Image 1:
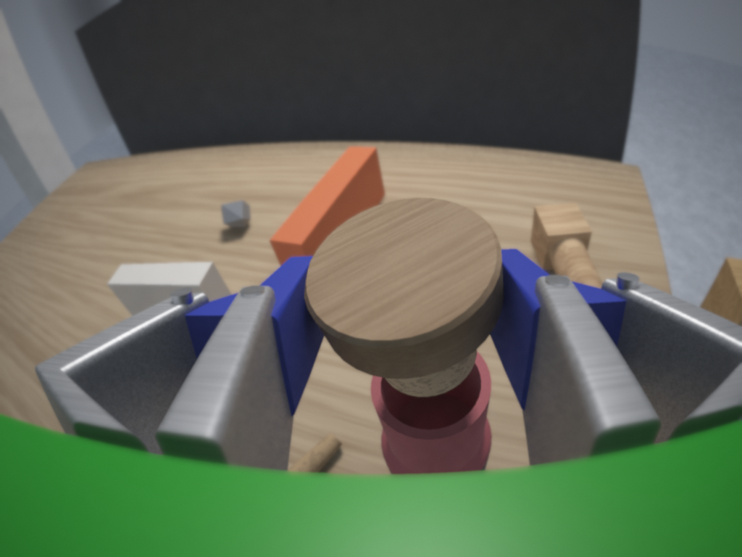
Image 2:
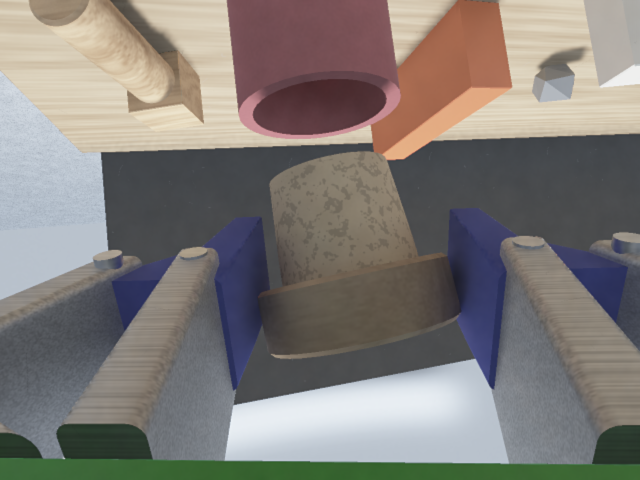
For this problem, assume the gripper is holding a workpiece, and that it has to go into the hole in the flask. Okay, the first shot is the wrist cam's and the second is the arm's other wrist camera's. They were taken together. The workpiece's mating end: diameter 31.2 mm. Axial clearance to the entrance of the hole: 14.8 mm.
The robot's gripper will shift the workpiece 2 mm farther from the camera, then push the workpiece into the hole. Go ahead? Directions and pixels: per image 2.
No. That move goes the wrong way. Swing the workpiece's rear end 6° left, pivoting on its leading end. Move the workpiece 2 mm closer to the camera. Then guide it straight in.

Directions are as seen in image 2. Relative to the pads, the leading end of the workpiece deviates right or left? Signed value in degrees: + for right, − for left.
-11

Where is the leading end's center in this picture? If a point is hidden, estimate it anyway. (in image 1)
(427, 351)

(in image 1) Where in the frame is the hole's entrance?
(430, 383)

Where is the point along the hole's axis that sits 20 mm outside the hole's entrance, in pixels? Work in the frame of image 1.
(426, 347)

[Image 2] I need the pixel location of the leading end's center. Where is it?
(327, 174)

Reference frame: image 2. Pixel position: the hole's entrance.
(319, 111)

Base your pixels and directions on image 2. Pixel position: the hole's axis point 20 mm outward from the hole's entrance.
(329, 194)

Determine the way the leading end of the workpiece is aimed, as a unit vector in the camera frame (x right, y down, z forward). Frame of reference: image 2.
[-0.21, -0.97, 0.11]

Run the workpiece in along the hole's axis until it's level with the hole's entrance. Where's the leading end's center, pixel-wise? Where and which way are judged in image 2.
(320, 114)

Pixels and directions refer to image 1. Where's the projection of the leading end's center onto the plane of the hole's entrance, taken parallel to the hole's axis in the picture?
(430, 377)

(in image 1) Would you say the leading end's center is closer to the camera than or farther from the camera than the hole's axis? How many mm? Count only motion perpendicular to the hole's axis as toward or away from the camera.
farther, 2 mm

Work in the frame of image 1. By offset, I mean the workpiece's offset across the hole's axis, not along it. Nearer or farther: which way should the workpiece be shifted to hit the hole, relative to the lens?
Nearer
